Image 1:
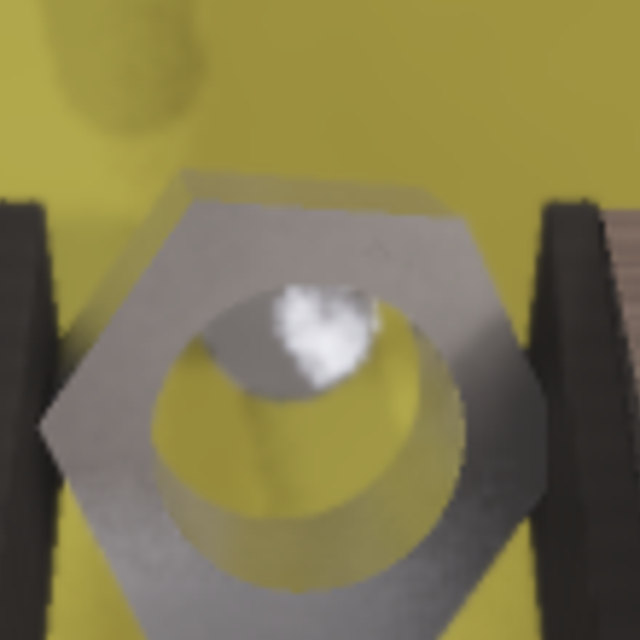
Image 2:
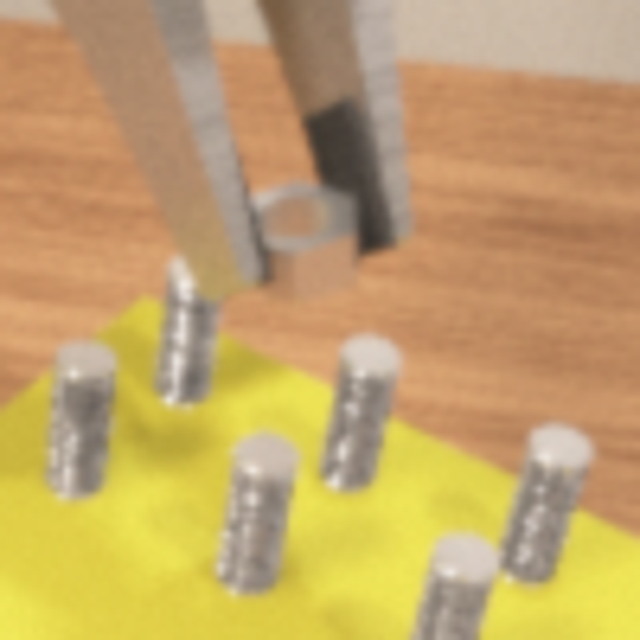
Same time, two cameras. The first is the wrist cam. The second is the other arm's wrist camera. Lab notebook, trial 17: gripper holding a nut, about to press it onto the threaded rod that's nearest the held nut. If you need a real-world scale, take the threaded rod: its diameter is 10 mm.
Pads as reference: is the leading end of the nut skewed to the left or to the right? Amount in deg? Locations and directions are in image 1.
Left, 7°
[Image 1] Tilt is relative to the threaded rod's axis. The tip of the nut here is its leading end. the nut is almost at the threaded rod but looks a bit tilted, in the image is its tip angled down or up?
its tip is angled up.
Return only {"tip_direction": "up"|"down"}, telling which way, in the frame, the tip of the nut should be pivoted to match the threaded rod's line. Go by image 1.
{"tip_direction": "down"}
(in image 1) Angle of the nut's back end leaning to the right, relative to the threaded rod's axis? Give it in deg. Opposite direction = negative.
7
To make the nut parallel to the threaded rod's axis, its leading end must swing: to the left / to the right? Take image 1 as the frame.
Right
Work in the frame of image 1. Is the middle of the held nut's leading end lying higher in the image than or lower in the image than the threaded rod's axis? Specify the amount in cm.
Lower, 0.02 cm
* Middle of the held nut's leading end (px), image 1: (281, 382)
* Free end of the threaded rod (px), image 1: (286, 315)
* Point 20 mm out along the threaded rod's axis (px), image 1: (285, 346)
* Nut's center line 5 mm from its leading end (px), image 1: (296, 415)
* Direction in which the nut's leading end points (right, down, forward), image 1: [-0.12, -0.15, 0.98]
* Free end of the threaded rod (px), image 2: (267, 452)
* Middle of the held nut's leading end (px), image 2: (298, 269)
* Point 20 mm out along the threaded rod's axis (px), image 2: (285, 347)
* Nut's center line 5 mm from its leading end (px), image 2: (297, 238)
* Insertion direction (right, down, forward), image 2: [-0.08, 0.75, 0.66]
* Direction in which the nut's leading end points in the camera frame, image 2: [0.08, 0.78, 0.62]
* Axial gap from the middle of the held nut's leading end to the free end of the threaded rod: 3.34 cm
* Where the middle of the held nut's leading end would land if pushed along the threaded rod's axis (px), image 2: (267, 451)
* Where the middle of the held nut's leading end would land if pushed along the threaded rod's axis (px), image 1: (285, 319)
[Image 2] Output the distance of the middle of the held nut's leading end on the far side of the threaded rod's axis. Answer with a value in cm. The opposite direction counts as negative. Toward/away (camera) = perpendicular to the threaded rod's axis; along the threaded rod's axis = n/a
0.02
